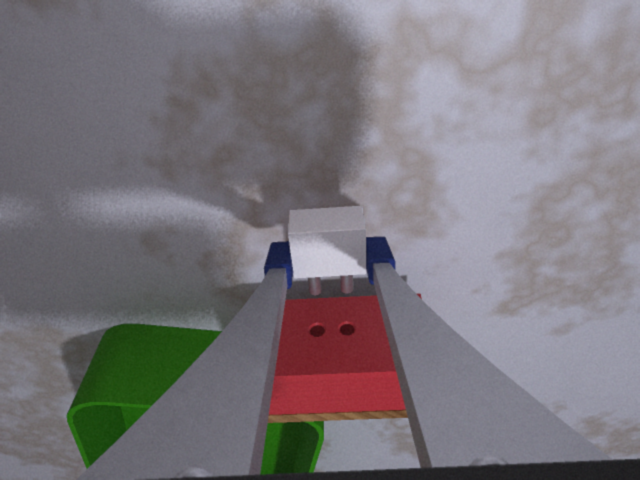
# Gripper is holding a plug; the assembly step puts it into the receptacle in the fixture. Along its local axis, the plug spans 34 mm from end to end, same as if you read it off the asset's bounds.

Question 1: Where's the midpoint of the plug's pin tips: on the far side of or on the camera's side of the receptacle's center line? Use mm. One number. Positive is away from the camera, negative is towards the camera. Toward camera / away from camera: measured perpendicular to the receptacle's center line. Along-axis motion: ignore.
+2.7
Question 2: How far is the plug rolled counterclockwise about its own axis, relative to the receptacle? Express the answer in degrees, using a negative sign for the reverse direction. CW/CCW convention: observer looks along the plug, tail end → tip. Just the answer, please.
+1
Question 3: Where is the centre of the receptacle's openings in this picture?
(332, 329)
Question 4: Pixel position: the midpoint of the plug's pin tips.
(331, 289)
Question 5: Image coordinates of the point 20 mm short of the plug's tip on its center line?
(328, 249)
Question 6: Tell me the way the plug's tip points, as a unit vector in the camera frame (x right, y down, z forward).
[0.06, 0.77, 0.64]
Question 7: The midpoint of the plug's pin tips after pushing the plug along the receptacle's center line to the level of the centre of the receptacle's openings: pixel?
(333, 323)
